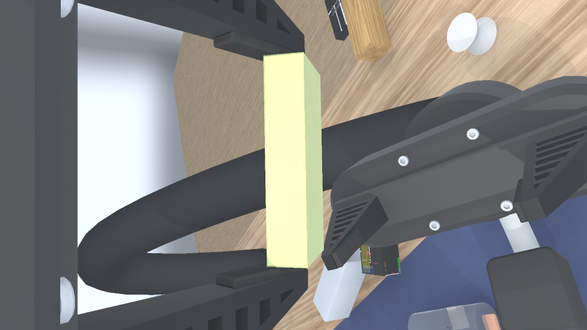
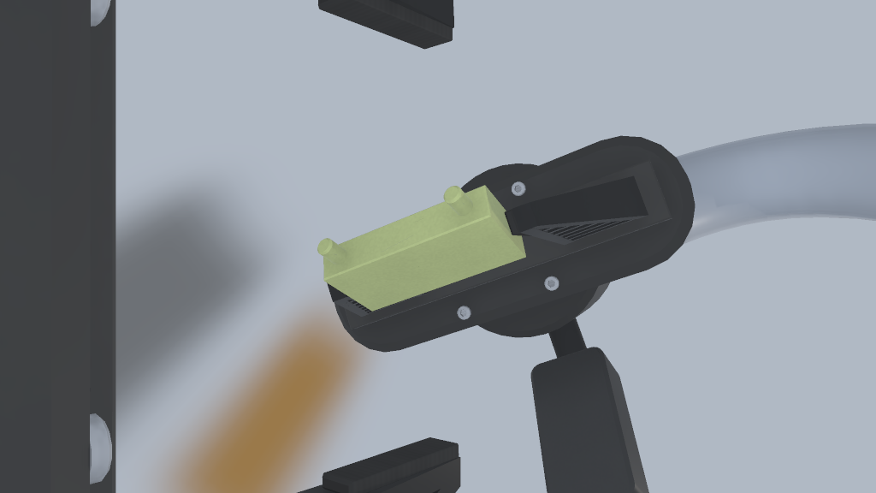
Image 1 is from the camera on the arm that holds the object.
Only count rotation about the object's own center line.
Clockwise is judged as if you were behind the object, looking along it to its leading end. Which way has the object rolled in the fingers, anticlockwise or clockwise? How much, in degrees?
0°

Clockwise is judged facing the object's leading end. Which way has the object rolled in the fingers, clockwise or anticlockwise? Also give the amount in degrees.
0°
